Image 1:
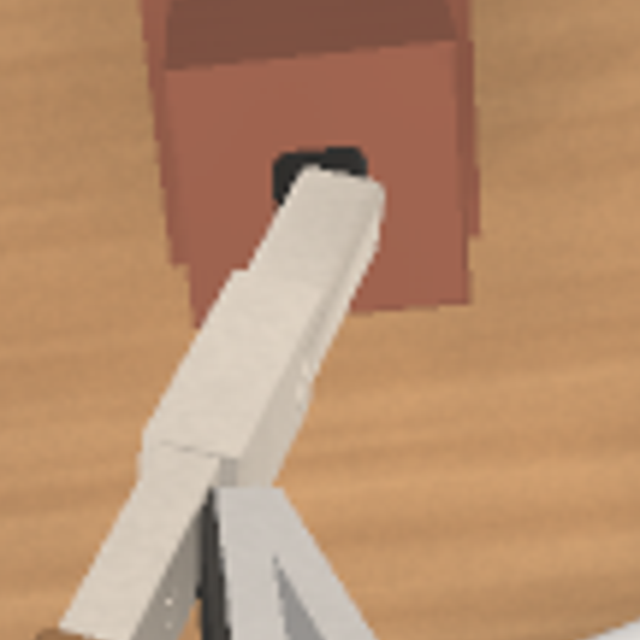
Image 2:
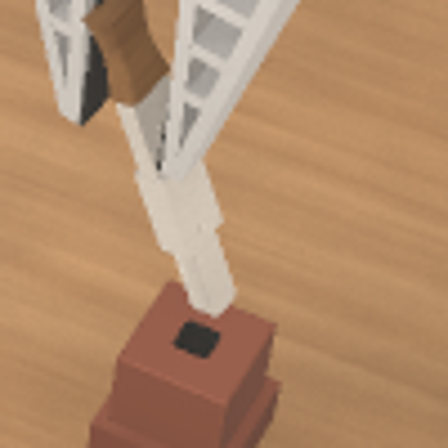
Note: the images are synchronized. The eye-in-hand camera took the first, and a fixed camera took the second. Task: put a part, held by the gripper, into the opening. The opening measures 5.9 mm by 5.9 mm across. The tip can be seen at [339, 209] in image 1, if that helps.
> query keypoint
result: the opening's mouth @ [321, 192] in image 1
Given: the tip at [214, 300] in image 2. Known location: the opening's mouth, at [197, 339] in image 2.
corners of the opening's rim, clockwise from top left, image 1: [269, 153], [365, 144], [371, 230], [277, 239]
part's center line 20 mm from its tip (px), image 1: [240, 401]
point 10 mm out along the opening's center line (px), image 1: [327, 258]
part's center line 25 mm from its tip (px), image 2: [173, 181]
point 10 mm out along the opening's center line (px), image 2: [204, 295]
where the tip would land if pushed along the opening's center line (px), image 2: [208, 333]
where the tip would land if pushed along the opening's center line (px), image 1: [334, 162]
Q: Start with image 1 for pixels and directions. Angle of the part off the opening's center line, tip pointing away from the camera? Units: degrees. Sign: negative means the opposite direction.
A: -7
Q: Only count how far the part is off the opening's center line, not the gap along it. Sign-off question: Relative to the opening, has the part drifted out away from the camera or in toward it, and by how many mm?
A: In toward the camera, 2 mm
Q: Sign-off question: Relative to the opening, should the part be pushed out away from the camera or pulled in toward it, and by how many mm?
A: Out away from the camera, 2 mm
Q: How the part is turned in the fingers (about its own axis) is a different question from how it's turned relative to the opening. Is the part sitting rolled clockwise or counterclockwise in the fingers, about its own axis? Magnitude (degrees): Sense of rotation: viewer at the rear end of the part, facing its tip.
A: 3° clockwise
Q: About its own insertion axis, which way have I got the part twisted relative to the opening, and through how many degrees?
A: Clockwise, through 12 degrees.
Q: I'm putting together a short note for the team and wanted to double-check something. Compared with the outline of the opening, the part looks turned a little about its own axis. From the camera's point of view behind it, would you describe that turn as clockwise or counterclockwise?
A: Clockwise
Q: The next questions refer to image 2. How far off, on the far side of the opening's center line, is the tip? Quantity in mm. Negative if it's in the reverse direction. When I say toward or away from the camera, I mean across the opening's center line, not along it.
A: +2
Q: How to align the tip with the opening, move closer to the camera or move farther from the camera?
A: closer
